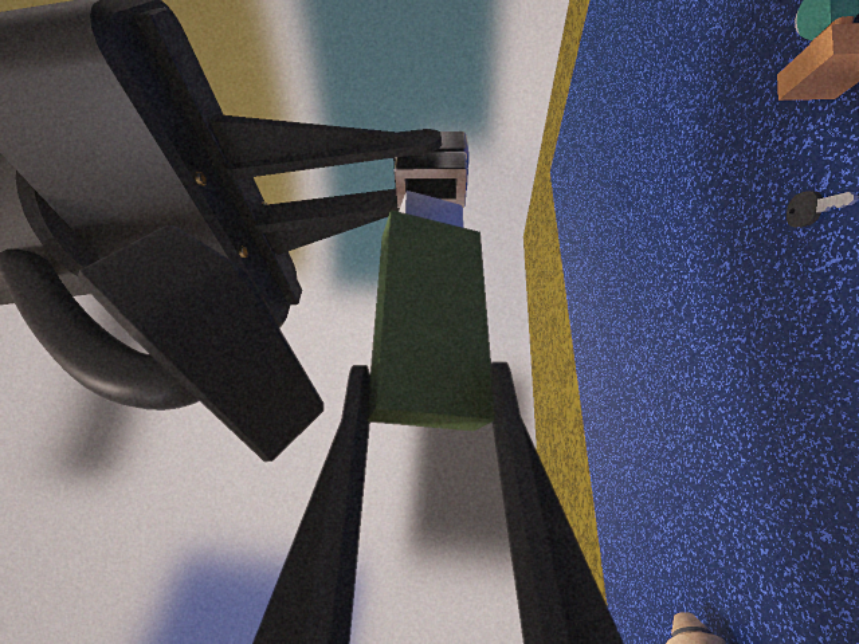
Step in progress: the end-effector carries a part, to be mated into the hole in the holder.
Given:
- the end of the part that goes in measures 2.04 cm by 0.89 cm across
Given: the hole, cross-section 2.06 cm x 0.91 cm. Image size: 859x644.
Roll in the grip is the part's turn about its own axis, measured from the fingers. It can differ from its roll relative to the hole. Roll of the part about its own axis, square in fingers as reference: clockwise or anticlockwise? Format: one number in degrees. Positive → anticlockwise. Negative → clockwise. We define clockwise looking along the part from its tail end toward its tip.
-19
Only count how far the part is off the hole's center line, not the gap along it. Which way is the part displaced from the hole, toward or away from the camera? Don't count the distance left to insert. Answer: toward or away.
toward
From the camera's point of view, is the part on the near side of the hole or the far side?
The near side.
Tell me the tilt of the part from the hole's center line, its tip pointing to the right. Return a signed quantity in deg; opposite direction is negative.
-1
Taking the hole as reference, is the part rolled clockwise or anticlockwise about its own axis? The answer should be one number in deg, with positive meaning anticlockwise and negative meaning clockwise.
-20
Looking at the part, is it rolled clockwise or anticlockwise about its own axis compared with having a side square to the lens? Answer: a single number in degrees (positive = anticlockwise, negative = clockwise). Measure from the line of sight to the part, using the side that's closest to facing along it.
-19
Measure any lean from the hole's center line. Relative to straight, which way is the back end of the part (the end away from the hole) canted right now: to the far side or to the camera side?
Far side
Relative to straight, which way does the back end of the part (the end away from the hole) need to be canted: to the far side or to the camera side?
Camera side
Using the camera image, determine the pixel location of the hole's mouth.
(431, 189)
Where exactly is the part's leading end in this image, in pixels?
(430, 206)
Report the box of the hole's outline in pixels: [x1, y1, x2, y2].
[404, 178, 457, 199]
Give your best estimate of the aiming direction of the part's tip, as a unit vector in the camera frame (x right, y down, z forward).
[0.00, -0.87, 0.49]
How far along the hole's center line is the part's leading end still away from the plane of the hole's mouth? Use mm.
23.1 mm
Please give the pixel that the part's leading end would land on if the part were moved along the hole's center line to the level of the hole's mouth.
(431, 176)
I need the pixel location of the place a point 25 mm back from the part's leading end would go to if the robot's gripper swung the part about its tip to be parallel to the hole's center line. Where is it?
(429, 249)
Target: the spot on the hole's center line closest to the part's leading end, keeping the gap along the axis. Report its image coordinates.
(430, 220)
